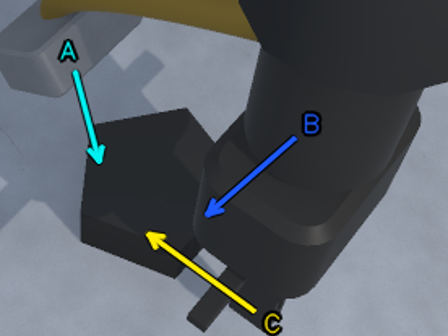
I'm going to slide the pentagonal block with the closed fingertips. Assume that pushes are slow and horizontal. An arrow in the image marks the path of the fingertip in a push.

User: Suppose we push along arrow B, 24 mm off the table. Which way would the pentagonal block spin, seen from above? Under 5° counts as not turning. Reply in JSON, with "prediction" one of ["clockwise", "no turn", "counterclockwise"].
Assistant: {"prediction": "clockwise"}
